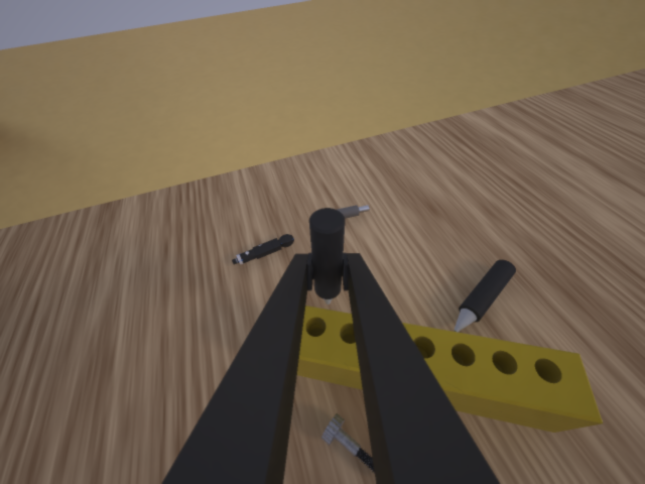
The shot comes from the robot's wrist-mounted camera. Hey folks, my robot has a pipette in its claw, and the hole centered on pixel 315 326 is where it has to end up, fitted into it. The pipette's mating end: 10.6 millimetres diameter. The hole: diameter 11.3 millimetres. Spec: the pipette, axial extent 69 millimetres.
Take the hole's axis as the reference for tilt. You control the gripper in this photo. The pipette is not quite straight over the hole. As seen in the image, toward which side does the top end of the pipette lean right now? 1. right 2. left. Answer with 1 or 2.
1

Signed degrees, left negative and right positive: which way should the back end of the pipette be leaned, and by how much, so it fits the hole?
-2.5°

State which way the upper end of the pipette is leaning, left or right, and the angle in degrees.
Right, 2.5 degrees

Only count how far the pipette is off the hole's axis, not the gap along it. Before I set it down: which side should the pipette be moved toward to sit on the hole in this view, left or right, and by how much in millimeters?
Left, 9 millimeters

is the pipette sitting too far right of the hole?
yes

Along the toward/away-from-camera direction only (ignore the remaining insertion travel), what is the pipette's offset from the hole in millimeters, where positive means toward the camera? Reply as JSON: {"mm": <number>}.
{"mm": -13}

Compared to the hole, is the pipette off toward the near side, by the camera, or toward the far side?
Toward the far side, 13 mm.

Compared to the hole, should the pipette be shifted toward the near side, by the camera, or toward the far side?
Toward the near side, 13 mm.
